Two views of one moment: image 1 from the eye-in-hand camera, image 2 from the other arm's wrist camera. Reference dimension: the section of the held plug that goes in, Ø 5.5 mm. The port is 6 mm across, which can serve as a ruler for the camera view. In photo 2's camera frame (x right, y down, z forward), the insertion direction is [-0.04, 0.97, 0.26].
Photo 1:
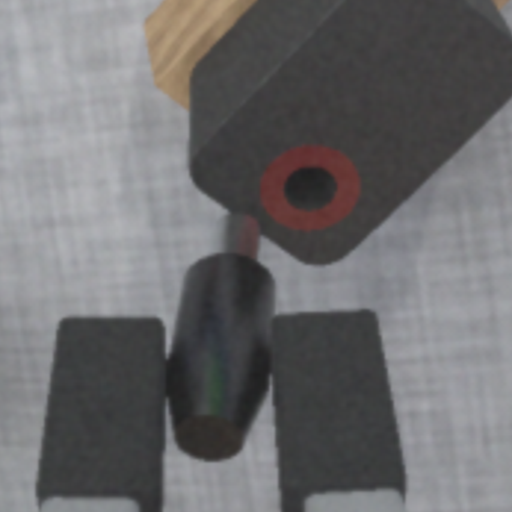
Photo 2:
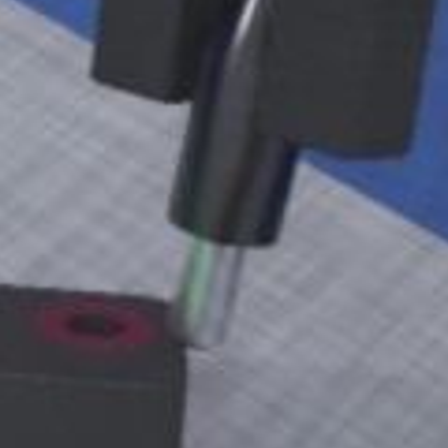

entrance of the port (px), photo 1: (310, 188)
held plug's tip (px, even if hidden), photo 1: (237, 227)
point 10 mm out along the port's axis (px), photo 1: (317, 236)
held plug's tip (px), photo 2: (195, 341)
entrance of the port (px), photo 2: (94, 325)
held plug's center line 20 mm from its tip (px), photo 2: (245, 128)
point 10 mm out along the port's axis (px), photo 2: (102, 220)
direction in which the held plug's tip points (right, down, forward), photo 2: [-0.17, 0.94, 0.29]
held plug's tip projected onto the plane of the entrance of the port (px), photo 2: (194, 345)
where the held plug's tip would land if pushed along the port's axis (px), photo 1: (237, 225)

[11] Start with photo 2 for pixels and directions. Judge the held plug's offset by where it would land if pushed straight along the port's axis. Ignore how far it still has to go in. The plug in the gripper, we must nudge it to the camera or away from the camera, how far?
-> Away from the camera, 2.6 mm.

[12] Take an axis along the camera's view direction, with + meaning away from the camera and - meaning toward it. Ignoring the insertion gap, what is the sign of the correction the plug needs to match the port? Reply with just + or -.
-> +

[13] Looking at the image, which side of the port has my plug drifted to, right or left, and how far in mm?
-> Right, 9.0 mm

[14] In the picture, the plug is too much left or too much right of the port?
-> Too much right

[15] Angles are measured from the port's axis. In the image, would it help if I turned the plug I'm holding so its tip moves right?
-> Yes

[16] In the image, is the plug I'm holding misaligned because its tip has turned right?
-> No
